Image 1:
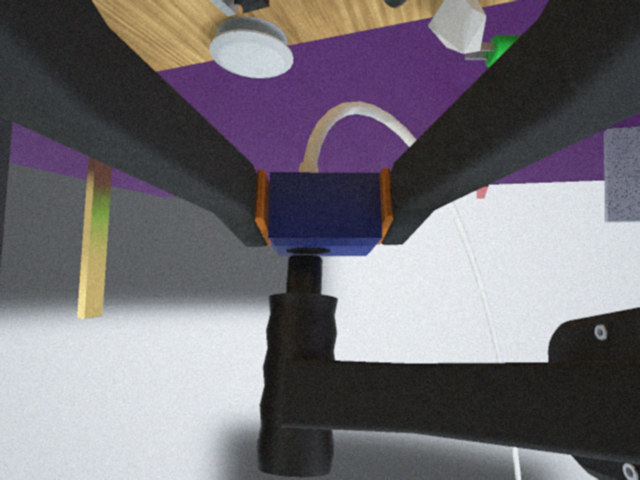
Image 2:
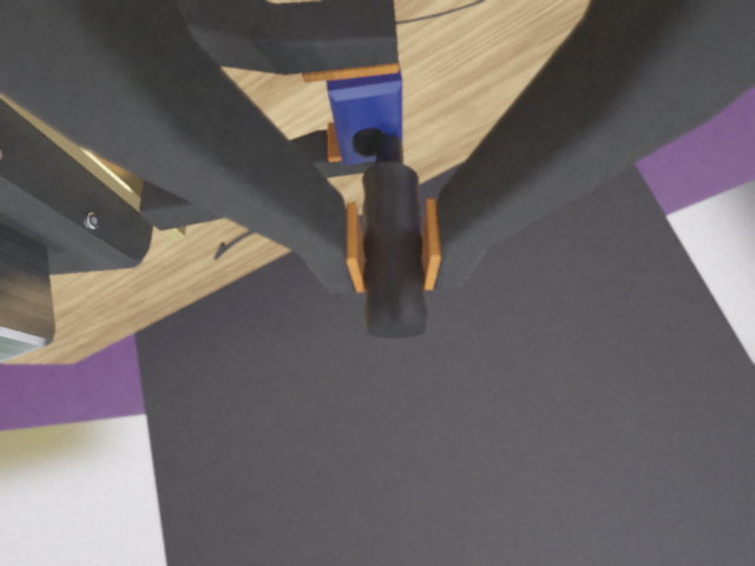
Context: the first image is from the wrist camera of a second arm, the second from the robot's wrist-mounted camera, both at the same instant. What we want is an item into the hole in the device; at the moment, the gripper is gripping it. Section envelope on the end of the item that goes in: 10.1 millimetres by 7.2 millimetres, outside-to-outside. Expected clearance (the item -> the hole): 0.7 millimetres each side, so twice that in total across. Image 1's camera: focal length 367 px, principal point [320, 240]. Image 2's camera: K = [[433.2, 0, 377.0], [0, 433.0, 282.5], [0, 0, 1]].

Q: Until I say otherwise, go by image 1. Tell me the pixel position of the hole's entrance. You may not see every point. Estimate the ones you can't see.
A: [308, 251]
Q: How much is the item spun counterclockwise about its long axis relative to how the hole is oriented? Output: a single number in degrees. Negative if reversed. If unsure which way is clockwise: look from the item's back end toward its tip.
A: 8.3
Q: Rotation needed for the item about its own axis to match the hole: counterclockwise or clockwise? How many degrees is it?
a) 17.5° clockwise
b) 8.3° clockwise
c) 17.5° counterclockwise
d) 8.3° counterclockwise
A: b
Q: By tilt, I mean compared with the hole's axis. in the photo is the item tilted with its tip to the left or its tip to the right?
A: right
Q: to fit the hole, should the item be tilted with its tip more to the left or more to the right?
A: left
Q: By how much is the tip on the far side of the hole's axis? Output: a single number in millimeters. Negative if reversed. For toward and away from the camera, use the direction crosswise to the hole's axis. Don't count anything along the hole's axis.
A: 5
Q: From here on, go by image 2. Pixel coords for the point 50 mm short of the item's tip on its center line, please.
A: [395, 321]
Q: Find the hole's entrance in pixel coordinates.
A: [369, 143]
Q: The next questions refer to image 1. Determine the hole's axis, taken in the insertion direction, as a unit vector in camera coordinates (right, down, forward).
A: [-0.01, -0.97, 0.22]
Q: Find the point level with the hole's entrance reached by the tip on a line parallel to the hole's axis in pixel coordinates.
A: [305, 254]
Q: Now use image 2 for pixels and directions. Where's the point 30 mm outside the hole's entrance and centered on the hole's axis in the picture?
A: [383, 239]
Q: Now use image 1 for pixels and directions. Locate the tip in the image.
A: [305, 258]
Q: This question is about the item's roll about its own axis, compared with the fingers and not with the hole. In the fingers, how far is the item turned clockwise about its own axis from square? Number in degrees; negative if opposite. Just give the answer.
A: -8.3
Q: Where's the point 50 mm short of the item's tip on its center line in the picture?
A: [294, 457]
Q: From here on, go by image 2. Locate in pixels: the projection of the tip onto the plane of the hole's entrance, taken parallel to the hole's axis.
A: [388, 142]
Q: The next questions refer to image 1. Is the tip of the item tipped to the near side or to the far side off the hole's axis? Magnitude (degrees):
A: far side, 6.4°
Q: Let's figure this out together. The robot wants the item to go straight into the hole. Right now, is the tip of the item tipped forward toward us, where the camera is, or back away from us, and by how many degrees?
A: Back away from us, 6.4 degrees.
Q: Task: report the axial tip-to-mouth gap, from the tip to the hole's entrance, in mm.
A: 1 mm
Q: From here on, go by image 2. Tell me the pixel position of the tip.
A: [389, 145]
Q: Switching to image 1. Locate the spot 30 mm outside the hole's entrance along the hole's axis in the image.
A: [308, 366]
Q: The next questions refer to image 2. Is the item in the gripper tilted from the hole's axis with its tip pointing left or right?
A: right
